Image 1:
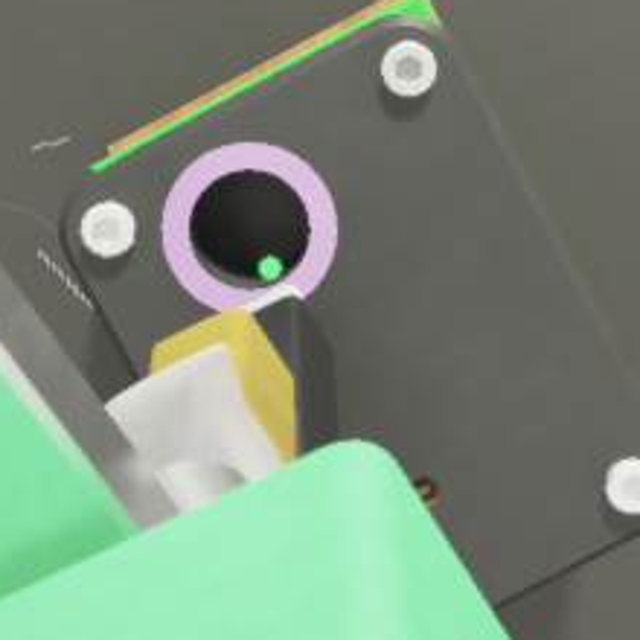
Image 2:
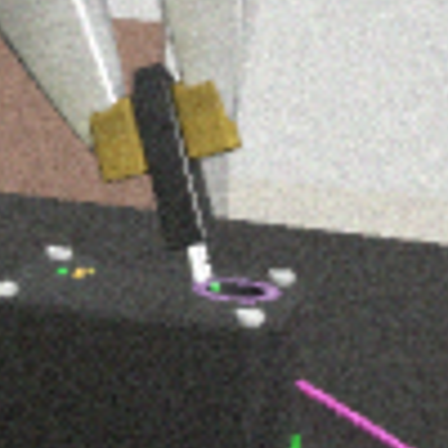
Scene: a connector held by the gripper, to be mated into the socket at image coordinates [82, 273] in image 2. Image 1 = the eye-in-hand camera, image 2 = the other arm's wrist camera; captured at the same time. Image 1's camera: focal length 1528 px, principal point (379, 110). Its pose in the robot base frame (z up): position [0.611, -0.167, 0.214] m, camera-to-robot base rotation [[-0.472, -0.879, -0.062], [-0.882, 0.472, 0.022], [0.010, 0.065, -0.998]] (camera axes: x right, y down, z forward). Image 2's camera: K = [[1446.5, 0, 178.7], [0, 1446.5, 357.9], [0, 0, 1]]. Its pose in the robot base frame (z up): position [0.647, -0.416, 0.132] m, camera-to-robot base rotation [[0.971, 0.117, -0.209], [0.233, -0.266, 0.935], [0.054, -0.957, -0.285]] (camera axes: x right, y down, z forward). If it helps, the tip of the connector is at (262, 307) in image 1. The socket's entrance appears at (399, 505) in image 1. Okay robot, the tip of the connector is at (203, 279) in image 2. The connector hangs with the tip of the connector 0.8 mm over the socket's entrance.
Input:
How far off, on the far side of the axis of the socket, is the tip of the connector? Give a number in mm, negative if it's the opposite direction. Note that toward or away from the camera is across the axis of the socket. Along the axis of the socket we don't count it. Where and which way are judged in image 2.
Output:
-3.6
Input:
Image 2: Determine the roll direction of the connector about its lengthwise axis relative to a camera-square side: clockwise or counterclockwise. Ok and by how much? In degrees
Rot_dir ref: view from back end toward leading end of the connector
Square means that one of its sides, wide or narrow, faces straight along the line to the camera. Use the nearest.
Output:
Hard to tell from this view: probably between 43.0° clockwise and 7.0° counterclockwise. I'd look again from closer, or from another side.
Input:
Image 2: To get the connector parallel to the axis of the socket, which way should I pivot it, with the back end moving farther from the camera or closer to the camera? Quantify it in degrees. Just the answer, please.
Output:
Closer, 11.5°
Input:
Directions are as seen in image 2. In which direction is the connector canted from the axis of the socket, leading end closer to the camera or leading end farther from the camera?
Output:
Closer
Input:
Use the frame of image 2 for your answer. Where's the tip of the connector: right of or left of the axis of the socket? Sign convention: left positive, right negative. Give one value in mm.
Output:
-23.9
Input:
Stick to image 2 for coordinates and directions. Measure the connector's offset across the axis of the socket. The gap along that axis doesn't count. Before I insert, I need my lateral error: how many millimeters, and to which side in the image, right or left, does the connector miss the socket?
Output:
23.9 mm, right
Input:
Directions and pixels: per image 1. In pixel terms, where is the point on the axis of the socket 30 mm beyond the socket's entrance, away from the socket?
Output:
(408, 626)
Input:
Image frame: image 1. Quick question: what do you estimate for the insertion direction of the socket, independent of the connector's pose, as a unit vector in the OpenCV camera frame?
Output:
[-0.01, -0.07, 1.00]
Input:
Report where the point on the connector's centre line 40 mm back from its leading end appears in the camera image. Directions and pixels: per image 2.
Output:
(152, 80)
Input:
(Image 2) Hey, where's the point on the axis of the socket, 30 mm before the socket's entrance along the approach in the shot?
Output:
(87, 122)
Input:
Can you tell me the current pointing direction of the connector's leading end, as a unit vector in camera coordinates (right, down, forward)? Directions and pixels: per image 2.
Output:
[0.25, 0.96, 0.09]
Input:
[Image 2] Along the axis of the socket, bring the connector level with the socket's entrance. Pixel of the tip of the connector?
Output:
(202, 283)
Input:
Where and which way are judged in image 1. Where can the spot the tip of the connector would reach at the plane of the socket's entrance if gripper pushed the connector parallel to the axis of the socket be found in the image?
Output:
(262, 306)
